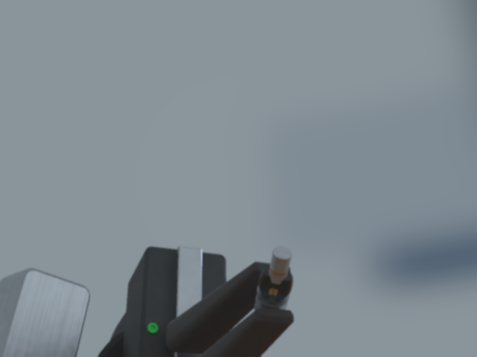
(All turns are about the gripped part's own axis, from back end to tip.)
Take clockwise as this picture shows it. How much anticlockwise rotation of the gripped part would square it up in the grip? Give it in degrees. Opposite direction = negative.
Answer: 15
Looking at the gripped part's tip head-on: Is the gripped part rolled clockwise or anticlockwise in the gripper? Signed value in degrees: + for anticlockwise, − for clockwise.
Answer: -15
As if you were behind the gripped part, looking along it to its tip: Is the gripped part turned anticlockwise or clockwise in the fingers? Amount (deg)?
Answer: Anticlockwise, 15°
